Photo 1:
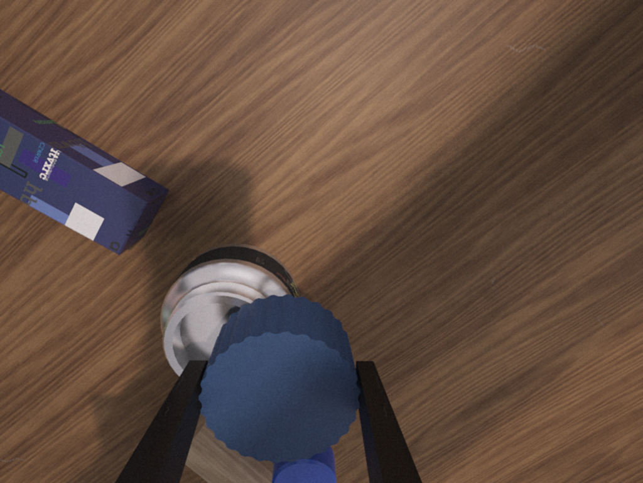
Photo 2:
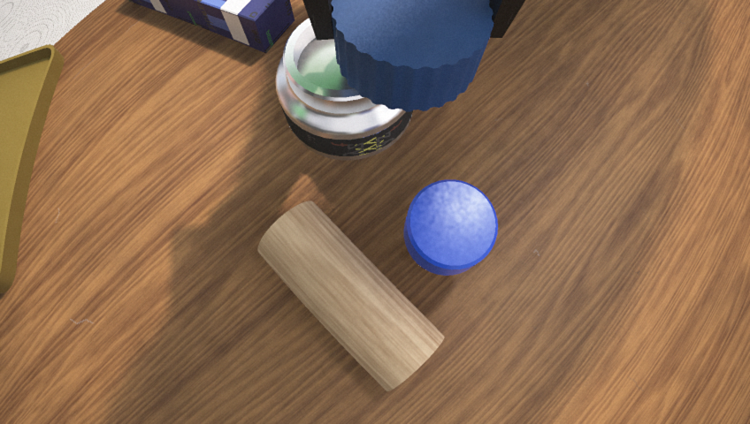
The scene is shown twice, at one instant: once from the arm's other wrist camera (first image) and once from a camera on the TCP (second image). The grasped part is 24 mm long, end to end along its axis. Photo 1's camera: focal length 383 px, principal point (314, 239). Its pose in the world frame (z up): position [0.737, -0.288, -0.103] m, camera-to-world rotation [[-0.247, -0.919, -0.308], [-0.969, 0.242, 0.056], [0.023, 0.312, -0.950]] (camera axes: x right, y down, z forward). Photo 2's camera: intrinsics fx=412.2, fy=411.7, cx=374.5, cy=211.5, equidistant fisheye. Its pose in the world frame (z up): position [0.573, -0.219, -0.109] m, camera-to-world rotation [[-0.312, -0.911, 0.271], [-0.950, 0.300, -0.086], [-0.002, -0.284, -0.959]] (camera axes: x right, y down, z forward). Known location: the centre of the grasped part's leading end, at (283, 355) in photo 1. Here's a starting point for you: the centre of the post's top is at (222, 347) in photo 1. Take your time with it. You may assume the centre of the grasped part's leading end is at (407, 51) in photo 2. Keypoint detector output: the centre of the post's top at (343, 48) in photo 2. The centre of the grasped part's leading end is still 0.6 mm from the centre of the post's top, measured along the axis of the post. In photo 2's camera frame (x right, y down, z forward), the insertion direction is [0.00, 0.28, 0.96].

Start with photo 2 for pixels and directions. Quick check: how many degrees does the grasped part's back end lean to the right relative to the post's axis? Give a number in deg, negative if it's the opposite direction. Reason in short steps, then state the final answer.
Leading end at (407, 51)
20 mm back along its center line: (412, 12)
If it were straight, that would be at (411, 12)
The difference has a component of 1.2 px to the right
At about 3.22 px/mm, that's 1.2 / 3.22 = 0.4 mm
Its back end leans asin(0.4 / 20) = 1° that way, so its leading end points to the left
=> 1
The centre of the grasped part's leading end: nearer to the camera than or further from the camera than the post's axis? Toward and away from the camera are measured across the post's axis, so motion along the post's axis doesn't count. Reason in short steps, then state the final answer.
Photo 2: leading end at (407, 51), post at (343, 48)
Photo 1: leading end at (283, 355), post at (222, 347)
Let g be the gap along the axis, d the offset away from photo 2's camera, and s the offset to the right in photo 2
s ≈ 22.5 mm
In photo 2 it looks -3.1 mm out along the axis: 0.64 g + 0.77 d - 0.09 s = -3.1
In photo 1 it looks -3.6 mm out along the axis: 0.58 g - 0.78 d - 0.24 s = -3.6
Solving: g = 0.6 mm, d = -1.9 mm
=> Nearer
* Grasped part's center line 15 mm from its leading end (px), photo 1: (281, 382)
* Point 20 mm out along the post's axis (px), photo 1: (209, 384)
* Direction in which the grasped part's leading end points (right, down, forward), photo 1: [-0.04, -0.32, 0.95]
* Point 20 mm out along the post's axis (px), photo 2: (339, 9)
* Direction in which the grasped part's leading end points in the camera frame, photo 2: [-0.02, 0.28, 0.96]
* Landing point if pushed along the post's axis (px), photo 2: (407, 52)
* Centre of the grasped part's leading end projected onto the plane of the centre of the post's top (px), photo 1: (283, 354)
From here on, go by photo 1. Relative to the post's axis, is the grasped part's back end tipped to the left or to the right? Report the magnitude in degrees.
1 degree right
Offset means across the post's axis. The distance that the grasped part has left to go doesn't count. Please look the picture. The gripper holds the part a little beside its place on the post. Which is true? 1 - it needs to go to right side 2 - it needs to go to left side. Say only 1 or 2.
2
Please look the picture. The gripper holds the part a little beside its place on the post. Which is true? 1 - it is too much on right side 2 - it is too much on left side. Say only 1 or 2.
1
